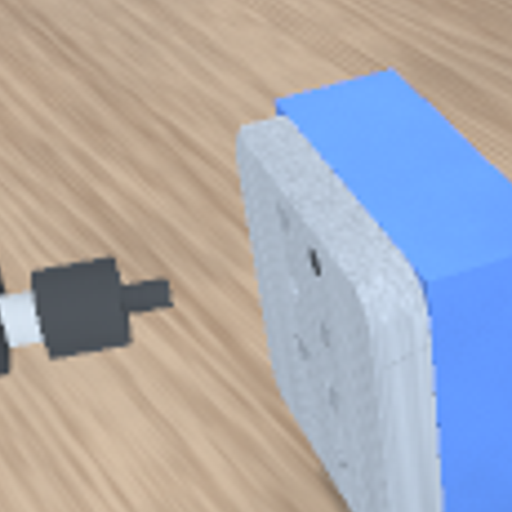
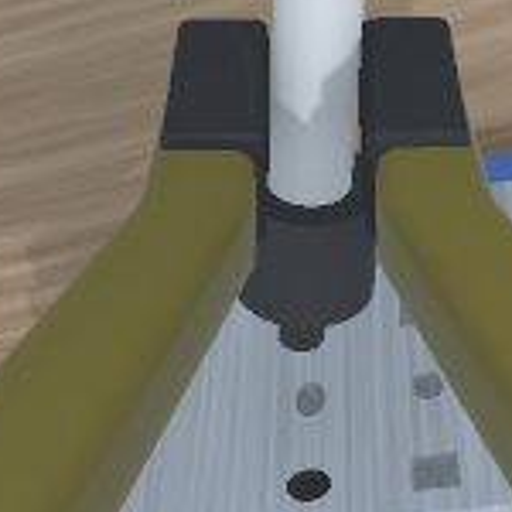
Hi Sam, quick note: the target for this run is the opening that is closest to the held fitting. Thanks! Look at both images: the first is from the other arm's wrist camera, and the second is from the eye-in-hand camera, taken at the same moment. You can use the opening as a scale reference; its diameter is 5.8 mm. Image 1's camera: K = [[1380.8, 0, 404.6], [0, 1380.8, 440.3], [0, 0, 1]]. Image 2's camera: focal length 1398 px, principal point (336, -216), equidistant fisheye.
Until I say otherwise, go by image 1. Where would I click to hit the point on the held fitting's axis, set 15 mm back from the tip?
(85, 307)
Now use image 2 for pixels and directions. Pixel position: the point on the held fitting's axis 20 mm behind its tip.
(308, 200)
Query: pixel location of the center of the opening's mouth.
(308, 485)
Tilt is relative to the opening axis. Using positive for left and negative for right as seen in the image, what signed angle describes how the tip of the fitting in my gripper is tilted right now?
12°
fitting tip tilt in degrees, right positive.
-12
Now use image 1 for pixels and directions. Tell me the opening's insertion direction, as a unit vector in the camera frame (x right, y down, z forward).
[0.91, -0.31, 0.26]
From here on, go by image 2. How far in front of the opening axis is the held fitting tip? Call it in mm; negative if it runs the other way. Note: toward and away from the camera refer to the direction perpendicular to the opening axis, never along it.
0.9
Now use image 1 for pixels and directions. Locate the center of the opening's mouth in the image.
(314, 261)
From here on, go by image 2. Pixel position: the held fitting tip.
(300, 337)
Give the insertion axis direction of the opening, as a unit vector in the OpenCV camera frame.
[0.16, 0.93, 0.33]
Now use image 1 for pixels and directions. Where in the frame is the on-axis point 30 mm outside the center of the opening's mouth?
(155, 309)
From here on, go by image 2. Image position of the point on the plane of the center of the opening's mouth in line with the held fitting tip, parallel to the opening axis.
(336, 483)
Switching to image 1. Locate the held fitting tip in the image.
(170, 291)
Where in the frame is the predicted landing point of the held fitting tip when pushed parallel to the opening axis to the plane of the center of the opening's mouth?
(307, 251)
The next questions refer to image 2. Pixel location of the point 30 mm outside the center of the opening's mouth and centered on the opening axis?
(264, 315)
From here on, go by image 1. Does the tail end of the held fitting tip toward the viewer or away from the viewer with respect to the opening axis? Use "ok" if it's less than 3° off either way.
away
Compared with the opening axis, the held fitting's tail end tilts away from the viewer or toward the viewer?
away
